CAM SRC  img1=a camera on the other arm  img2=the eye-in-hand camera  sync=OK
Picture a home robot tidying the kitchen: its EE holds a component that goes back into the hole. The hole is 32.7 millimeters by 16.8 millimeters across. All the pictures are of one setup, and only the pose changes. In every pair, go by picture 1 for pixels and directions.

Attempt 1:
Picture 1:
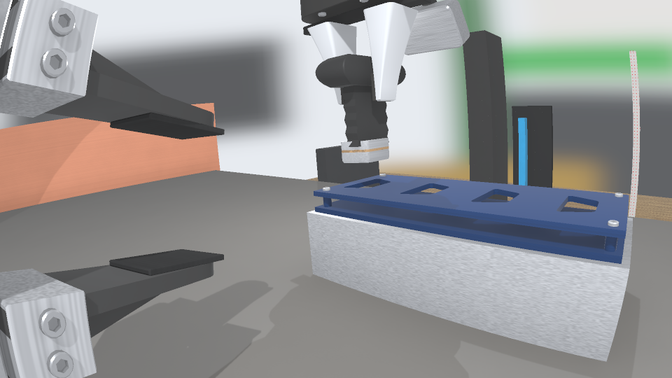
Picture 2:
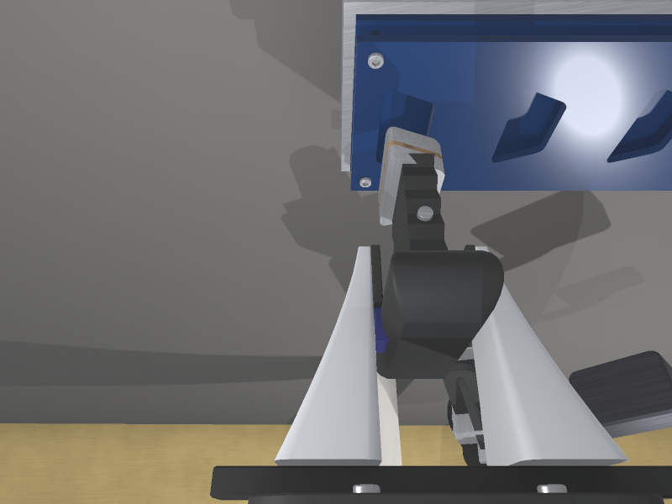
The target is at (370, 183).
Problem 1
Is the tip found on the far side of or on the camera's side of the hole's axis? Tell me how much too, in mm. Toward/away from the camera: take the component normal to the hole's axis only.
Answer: 0 mm
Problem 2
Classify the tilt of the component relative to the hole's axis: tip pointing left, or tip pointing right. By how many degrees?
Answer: 0 deg
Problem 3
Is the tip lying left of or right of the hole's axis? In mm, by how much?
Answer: 0 mm
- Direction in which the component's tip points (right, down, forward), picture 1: [0.07, 0.98, 0.19]

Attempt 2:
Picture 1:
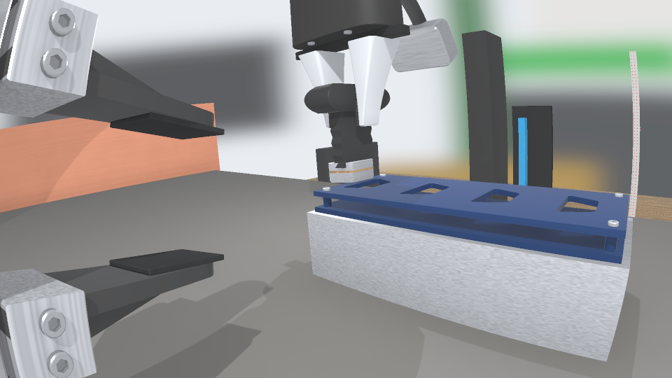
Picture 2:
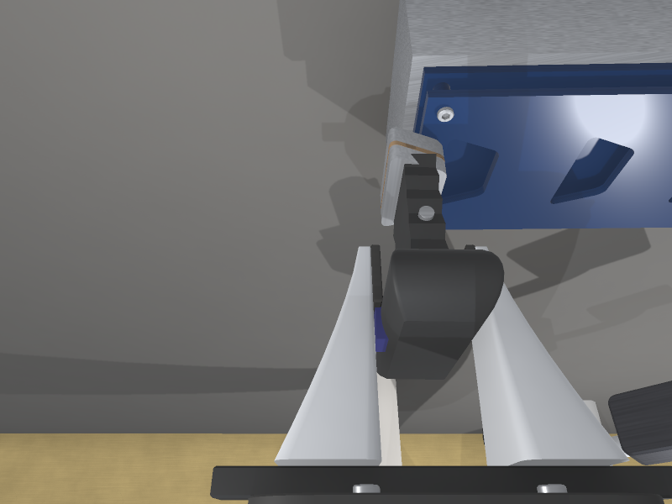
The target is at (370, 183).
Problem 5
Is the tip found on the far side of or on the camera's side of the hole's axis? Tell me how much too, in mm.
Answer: Far side, 17 mm
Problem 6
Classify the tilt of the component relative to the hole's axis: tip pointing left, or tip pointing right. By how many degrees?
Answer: 0 deg
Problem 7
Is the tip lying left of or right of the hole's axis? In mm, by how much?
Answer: Left, 10 mm
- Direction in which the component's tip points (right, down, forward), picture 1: [0.08, 0.98, 0.17]

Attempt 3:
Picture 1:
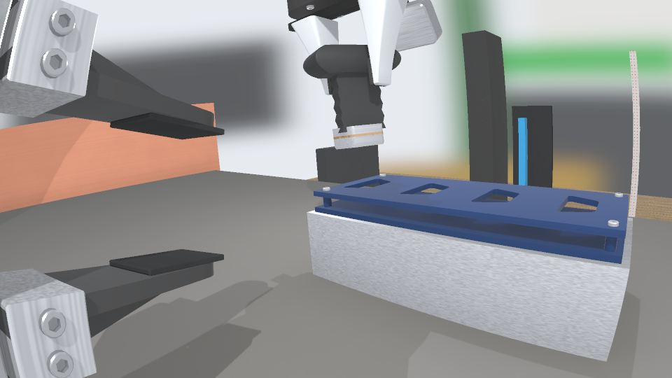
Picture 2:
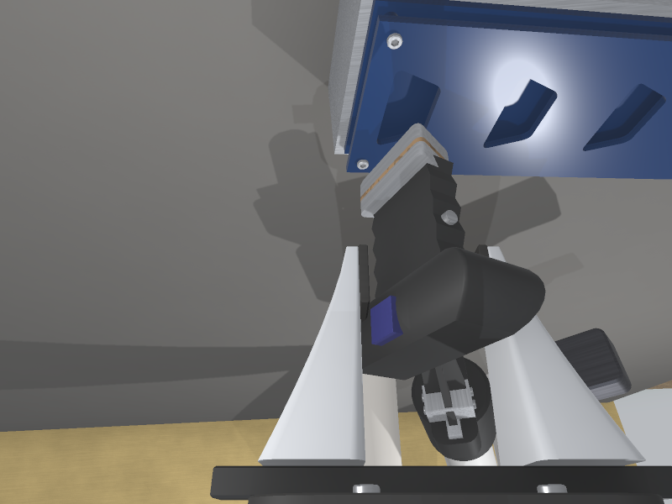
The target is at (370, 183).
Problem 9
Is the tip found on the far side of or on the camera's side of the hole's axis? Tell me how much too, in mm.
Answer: Far side, 3 mm
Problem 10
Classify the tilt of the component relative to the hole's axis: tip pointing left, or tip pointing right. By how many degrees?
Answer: Right, 3 deg
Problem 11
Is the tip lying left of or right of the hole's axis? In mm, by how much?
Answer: Left, 3 mm
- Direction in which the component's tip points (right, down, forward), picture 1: [0.12, 0.98, 0.13]

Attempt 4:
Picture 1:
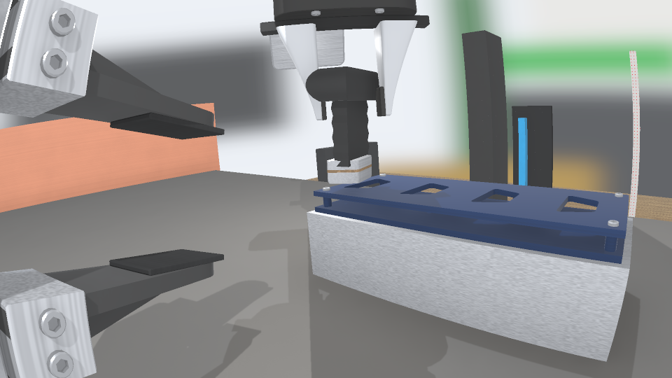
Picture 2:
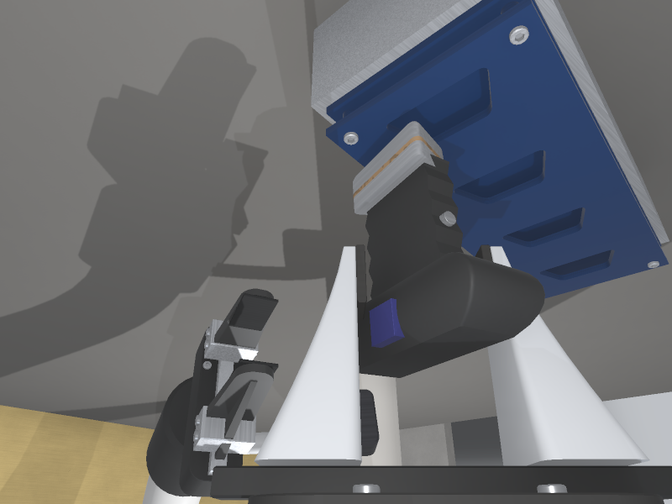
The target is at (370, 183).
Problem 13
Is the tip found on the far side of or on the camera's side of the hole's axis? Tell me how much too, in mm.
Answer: Camera's side, 14 mm
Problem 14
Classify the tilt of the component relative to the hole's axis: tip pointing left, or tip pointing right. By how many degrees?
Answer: Left, 2 deg
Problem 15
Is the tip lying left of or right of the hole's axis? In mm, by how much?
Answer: Left, 11 mm
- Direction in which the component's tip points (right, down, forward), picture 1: [0.04, 0.97, 0.22]
